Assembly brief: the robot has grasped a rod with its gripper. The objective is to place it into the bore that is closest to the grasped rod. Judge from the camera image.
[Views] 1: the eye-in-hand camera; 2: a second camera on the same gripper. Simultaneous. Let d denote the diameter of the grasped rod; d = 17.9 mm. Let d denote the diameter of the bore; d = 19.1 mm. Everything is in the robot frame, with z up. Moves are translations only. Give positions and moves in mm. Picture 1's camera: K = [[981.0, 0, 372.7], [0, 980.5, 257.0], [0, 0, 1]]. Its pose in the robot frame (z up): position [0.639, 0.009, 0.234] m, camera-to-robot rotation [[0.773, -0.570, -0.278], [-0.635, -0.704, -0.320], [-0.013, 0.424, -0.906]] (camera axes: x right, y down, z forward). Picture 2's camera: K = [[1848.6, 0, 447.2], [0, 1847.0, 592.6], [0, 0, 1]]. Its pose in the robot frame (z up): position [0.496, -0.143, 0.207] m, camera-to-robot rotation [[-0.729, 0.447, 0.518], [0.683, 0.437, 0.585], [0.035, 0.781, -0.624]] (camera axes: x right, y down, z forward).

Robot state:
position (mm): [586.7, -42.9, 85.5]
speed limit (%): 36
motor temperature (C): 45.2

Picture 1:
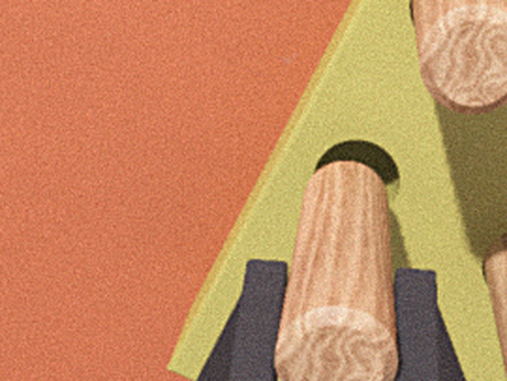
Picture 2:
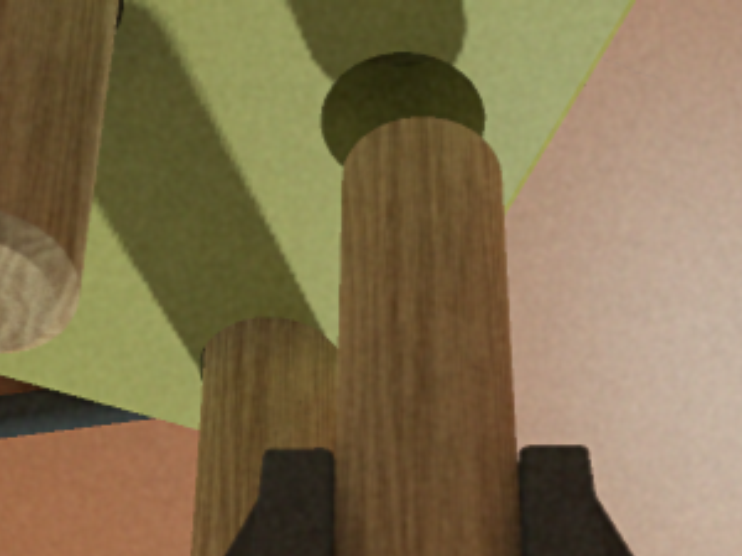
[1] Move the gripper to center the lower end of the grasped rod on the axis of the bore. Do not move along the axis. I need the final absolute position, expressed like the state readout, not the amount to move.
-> [588.6, -43.8, 85.5]
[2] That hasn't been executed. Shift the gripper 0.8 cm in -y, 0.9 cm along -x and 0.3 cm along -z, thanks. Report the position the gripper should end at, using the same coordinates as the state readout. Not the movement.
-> [577.7, -50.9, 82.5]
